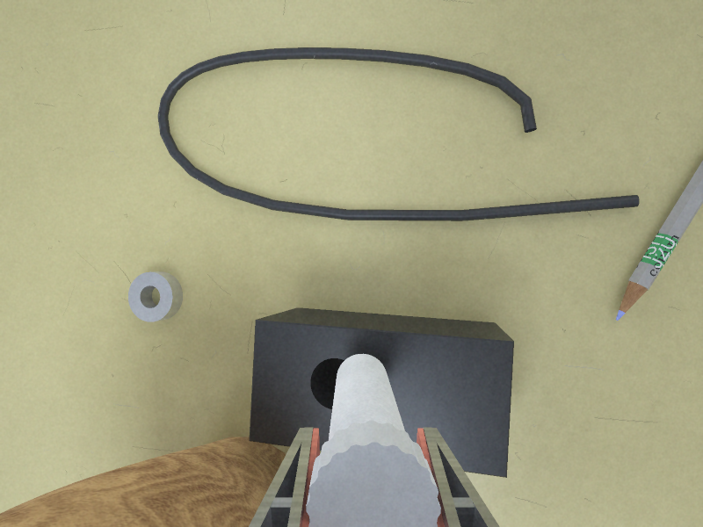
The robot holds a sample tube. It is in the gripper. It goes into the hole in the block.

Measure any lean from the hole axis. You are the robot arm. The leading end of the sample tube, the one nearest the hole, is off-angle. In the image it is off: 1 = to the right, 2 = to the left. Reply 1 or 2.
2
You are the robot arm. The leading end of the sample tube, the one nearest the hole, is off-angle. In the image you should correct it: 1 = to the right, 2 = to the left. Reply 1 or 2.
1
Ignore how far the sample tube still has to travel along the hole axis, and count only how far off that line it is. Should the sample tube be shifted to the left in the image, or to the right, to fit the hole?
It should be shifted to the left.
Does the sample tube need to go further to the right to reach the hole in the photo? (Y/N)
N
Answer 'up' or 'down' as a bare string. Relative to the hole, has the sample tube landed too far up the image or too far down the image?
up
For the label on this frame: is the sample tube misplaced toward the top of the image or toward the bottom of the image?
Top
